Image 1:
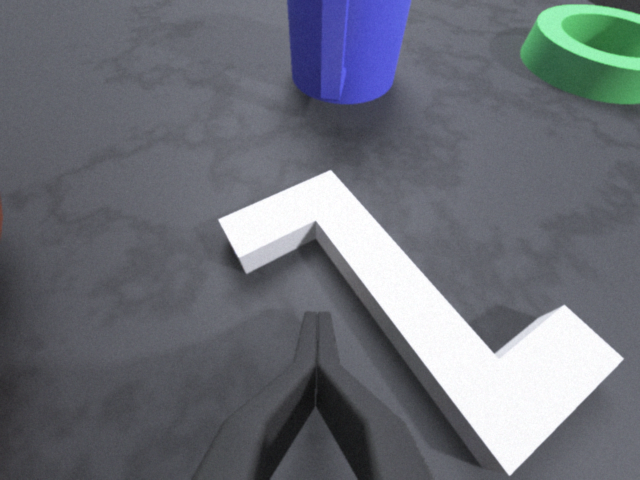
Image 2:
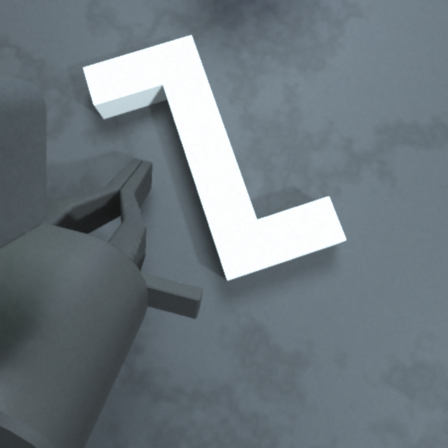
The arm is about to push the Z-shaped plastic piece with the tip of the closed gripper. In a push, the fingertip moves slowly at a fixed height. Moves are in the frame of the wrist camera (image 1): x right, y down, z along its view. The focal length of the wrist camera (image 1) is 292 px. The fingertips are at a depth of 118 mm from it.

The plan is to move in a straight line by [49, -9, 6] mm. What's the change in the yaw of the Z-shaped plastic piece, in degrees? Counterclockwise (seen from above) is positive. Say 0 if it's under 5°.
11

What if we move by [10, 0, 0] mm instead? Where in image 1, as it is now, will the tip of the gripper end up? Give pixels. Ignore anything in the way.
[342, 330]
